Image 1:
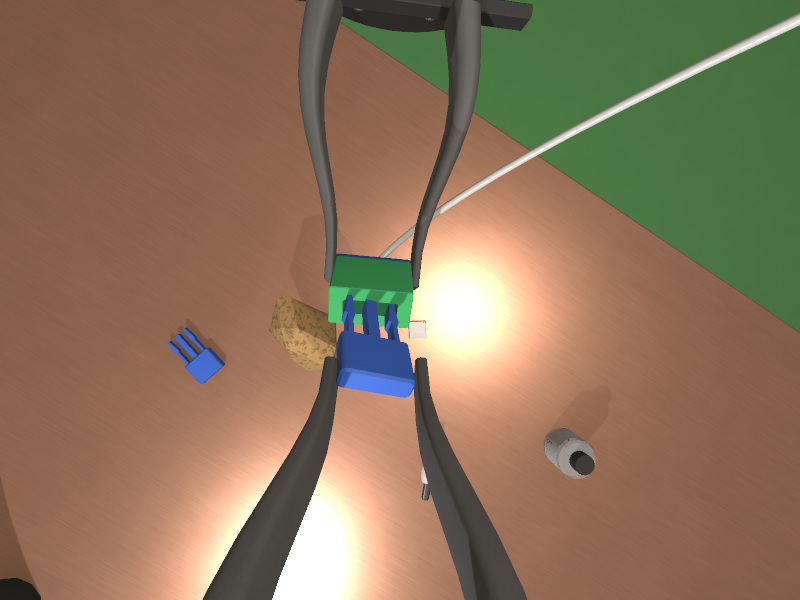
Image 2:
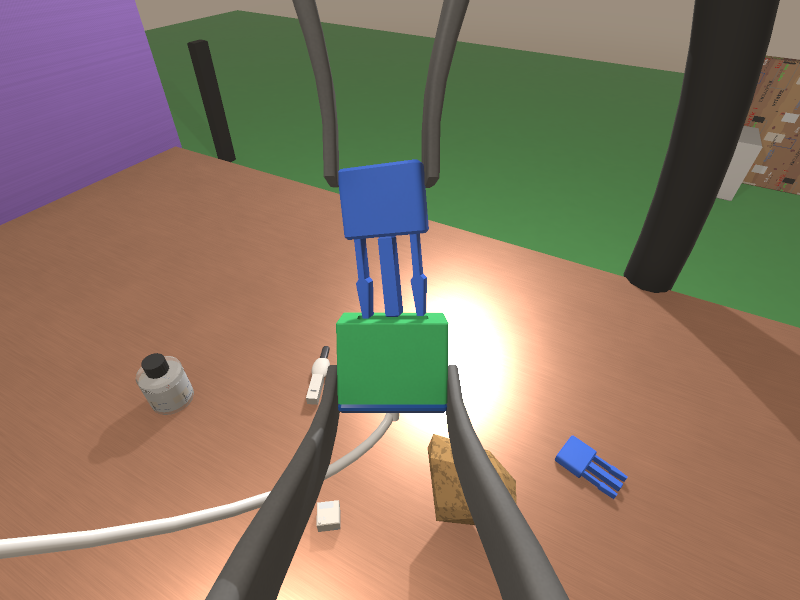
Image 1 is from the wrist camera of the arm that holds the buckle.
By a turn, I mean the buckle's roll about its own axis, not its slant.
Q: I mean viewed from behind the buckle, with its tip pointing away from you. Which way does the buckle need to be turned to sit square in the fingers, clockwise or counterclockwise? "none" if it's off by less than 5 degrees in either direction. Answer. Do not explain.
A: Counterclockwise
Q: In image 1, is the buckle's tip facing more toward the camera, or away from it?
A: Away
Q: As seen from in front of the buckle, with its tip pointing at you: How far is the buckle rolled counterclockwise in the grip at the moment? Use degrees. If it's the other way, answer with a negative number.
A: +18
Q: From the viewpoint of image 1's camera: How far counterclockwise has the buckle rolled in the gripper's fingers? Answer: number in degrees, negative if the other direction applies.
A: -18
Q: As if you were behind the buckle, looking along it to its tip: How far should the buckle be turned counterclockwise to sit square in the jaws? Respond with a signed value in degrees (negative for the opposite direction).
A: +18
